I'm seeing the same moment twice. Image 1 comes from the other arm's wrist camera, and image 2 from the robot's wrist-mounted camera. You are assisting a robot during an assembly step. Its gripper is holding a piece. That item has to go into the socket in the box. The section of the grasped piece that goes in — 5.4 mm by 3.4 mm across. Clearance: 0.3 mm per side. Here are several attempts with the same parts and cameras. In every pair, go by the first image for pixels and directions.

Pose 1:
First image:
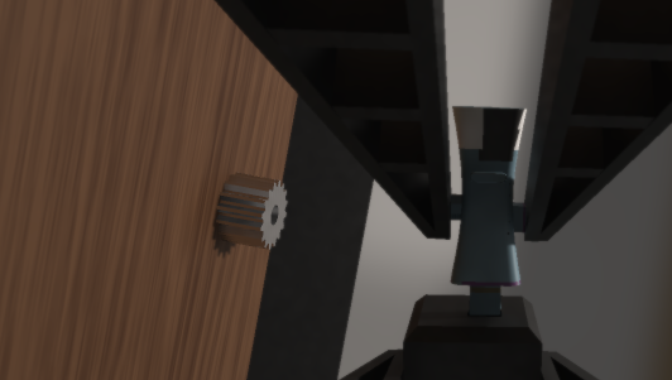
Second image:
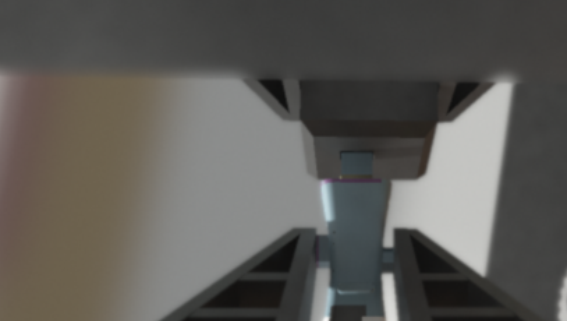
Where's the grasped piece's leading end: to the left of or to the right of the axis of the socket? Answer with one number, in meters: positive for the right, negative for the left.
0.0000
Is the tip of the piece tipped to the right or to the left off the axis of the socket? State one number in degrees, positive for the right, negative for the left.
0.0

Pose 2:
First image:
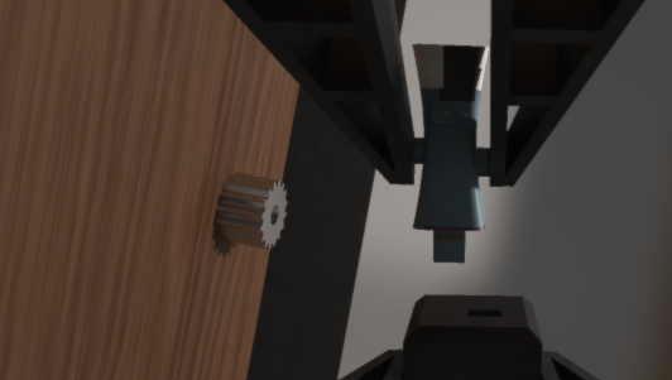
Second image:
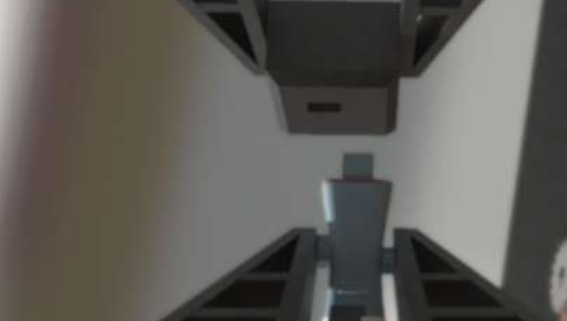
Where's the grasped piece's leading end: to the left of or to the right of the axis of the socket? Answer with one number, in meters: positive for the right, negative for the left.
-0.0062
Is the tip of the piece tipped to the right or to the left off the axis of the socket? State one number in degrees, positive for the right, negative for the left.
0.0

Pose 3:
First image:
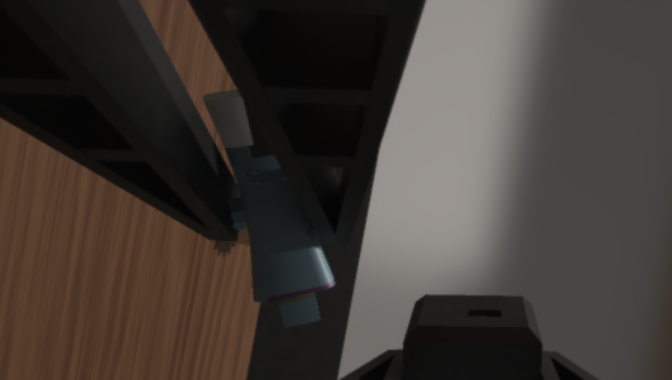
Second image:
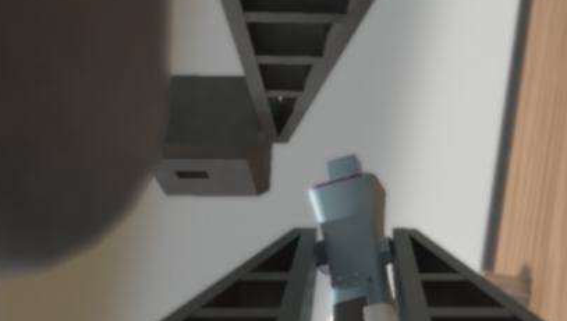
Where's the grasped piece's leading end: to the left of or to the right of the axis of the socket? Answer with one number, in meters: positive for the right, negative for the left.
-0.0300
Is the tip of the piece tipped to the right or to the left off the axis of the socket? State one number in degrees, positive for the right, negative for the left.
8.6

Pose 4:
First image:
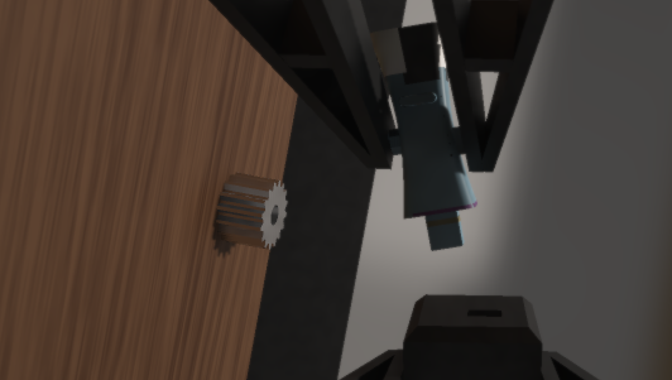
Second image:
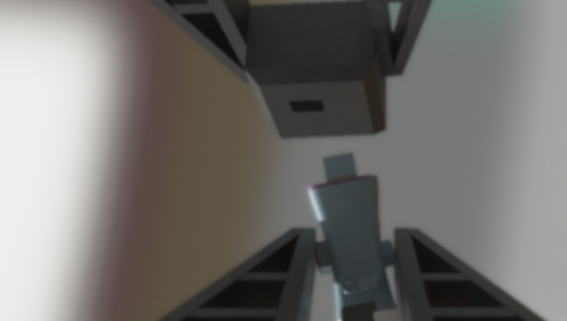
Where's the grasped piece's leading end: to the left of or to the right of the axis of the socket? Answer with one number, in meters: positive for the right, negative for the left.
-0.0065
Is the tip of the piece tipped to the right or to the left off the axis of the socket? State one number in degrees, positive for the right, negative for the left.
10.8

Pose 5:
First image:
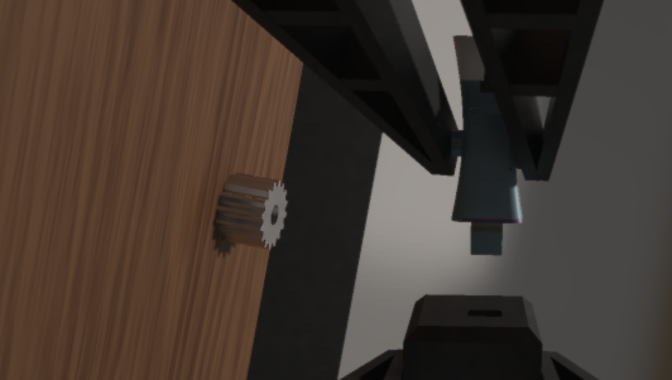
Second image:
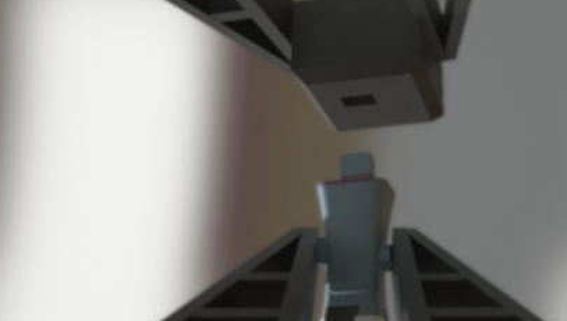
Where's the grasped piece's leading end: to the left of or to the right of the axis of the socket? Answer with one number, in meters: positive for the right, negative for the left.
0.0000
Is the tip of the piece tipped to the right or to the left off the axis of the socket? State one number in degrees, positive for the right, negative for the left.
0.0
